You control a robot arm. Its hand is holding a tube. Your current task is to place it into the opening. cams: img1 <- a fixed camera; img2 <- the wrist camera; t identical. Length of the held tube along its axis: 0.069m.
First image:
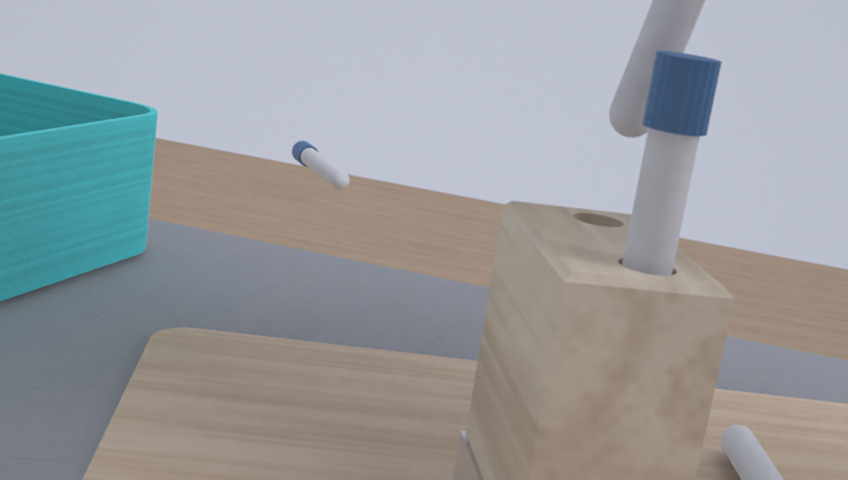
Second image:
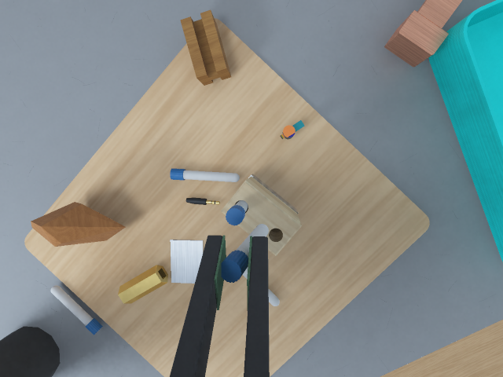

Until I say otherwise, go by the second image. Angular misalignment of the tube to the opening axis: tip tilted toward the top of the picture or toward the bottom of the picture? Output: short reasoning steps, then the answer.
Tip at [263, 228]
50 mm back along its center line: [242, 256]
If it were straight, that would be at [259, 250]
The difference has a component of 6.4 px toward the bottom of the picture
At about 1.84 px/mm, that's 6.4 / 1.84 = 3.5 mm
Its back end leans asin(3.5 / 50) = 4° that way, so its tip points toward the top of the picture
=> Up
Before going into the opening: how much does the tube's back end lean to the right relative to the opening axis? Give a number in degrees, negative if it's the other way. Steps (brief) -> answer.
Tip at [263, 228]
50 mm back along its center line: [242, 256]
If it were straight, that would be at [259, 250]
The difference has a component of 17.8 px to the left
At about 1.88 px/mm, that's 17.8 / 1.88 = 9.5 mm
Its back end leans asin(9.5 / 50) = 11° that way, so its tip points to the right
=> -11
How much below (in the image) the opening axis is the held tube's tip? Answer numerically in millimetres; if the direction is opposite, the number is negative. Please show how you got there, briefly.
Tip at [263, 228], opening at [275, 235]
Gap along the axis ≈ 20.2 mm
Pushed straight in, it lands at [264, 222]
Its miss has a component of 12.4 px toward the top of the picture
Scale that way ≈ 1.29 px/mm
Offset = 12.4 / 1.29 = 9.6 mm
=> -9.6
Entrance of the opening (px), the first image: [598, 219]
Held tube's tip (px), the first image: [623, 135]
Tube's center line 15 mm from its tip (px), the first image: [653, 62]
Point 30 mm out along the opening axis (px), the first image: [624, 77]
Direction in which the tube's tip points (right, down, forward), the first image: [-0.32, 0.89, 0.32]
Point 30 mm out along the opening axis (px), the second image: [275, 246]
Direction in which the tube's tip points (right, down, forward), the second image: [0.27, -0.16, 0.95]
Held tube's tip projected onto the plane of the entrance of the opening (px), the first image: [605, 234]
